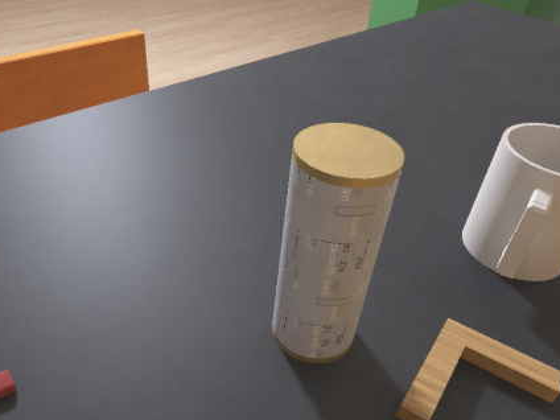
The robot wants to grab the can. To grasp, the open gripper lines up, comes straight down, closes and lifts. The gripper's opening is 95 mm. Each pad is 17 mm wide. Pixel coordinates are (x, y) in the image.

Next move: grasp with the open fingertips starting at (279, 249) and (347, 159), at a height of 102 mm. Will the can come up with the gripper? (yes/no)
yes
